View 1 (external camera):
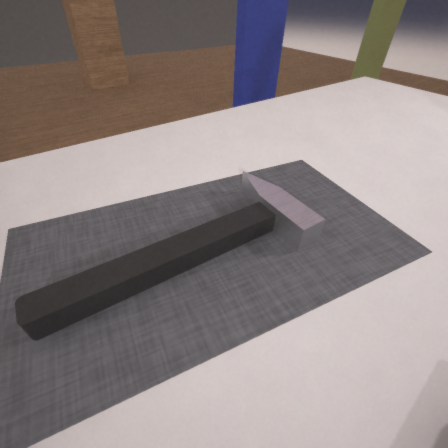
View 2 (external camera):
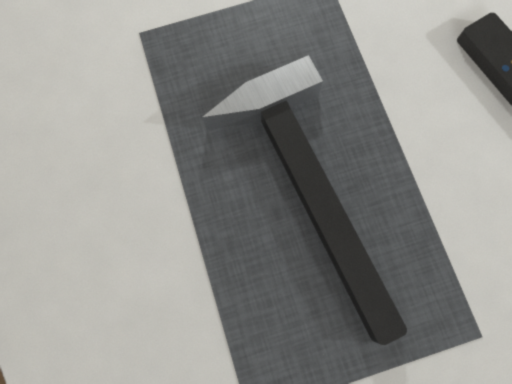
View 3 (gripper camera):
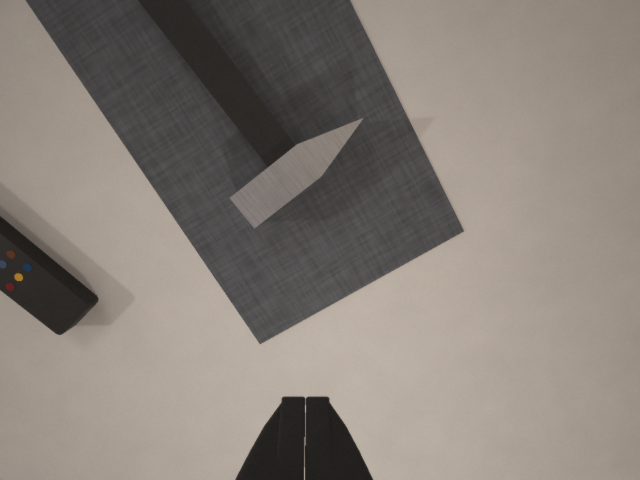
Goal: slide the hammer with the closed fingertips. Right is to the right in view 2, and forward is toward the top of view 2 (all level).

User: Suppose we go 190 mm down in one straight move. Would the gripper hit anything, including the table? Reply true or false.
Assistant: false
